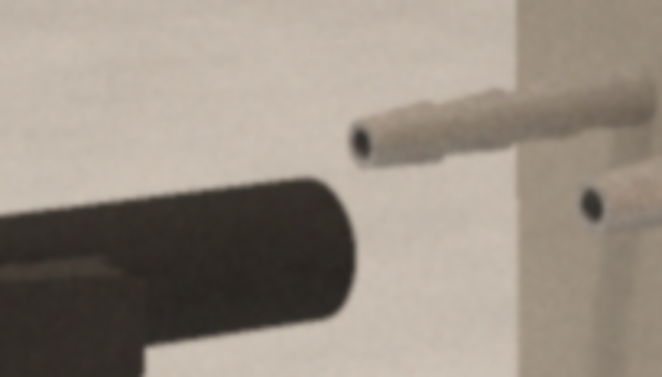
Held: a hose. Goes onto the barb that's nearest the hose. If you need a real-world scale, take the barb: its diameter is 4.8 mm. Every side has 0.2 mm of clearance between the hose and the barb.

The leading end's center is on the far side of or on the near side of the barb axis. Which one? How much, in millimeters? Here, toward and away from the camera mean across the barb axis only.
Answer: 3 mm to the far side
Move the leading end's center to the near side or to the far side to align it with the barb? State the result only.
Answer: near side
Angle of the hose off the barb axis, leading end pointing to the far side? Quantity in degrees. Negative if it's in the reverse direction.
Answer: +2
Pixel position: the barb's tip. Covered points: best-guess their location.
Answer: x=592, y=206
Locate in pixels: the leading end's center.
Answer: x=316, y=248
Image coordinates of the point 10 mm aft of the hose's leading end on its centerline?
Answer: x=188, y=266
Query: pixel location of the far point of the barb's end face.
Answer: x=575, y=209
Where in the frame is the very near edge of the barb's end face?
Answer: x=609, y=202
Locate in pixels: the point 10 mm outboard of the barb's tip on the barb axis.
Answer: x=473, y=230
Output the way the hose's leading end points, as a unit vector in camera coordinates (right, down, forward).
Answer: [0.83, -0.16, 0.53]
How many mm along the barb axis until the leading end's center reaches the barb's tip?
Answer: 20 mm
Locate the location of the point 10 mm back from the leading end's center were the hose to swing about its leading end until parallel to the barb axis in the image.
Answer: x=187, y=274
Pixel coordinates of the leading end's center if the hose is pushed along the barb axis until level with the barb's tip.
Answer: x=561, y=199
